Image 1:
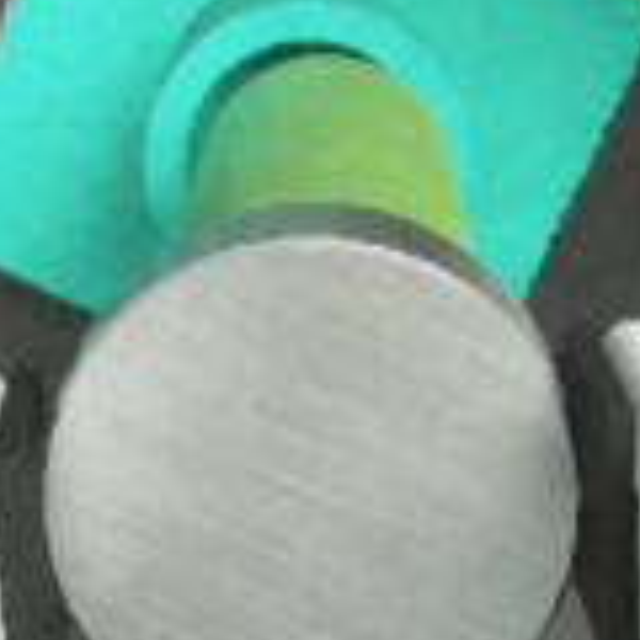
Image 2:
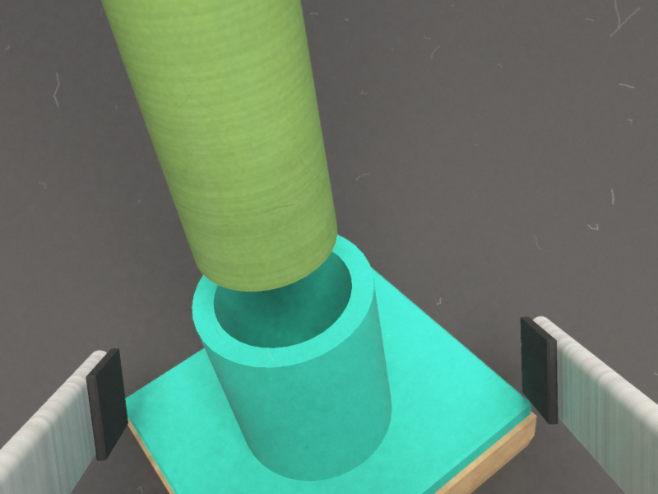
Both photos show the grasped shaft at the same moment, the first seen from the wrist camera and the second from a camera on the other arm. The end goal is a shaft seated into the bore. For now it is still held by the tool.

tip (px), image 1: [326, 178]
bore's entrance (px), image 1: [307, 162]
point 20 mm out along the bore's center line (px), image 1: [310, 193]
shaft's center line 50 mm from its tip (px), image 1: [321, 275]
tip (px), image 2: [265, 237]
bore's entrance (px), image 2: [282, 291]
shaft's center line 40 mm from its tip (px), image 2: [213, 39]
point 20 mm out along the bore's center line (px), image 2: [261, 220]
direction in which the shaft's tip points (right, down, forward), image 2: [0.13, 0.72, 0.68]
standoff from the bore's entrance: 17 mm
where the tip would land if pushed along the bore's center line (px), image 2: [282, 298]
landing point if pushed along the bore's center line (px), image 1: [321, 152]
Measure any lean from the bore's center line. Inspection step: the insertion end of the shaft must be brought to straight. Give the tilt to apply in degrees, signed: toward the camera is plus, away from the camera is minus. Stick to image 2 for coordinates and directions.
-2°
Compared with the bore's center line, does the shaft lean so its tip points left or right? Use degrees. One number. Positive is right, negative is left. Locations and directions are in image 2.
-1
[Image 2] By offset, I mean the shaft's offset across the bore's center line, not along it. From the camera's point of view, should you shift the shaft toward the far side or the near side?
The far side
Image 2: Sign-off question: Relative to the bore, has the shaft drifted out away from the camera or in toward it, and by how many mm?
In toward the camera, 2 mm
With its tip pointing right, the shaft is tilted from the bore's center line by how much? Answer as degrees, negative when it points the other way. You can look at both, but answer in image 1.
2
